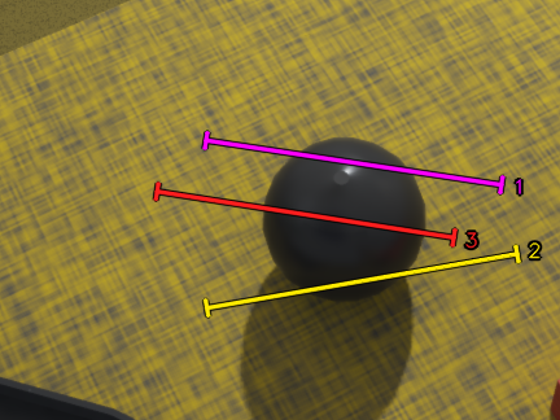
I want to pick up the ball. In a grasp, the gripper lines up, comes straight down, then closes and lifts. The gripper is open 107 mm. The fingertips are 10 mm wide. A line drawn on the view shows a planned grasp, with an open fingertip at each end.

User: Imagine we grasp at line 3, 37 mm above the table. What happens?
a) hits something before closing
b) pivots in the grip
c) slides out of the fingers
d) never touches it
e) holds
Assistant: e
